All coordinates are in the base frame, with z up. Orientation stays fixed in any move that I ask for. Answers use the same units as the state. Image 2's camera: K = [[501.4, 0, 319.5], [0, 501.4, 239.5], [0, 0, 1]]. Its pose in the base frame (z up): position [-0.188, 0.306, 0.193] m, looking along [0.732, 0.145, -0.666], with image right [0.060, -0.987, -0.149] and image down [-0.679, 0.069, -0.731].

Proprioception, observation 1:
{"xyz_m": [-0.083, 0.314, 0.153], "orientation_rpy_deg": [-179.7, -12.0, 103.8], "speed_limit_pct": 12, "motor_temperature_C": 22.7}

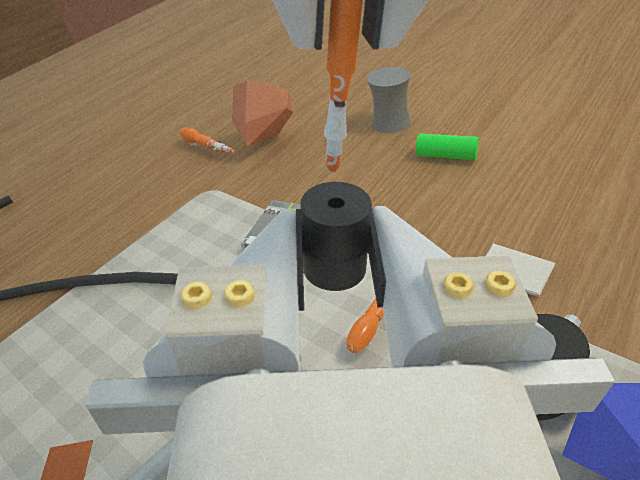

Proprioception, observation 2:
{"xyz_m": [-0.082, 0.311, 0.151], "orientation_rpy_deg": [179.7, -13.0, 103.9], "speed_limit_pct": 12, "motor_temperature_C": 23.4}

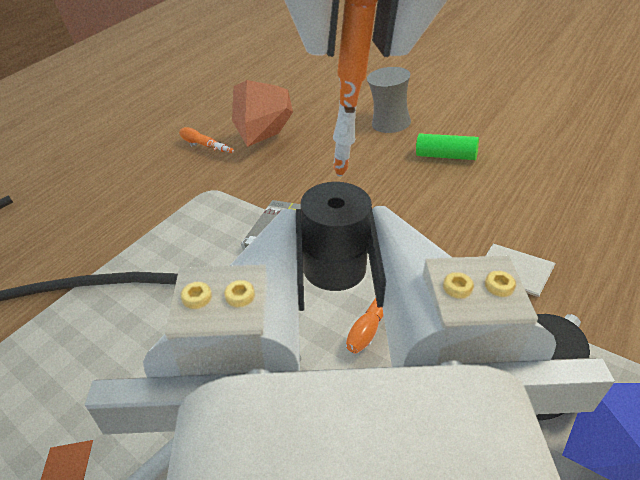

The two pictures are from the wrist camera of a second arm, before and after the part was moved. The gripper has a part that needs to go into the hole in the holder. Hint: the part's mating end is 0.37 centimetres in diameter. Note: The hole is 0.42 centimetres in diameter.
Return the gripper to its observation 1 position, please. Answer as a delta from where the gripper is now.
[-0.001, 0.003, 0.002]
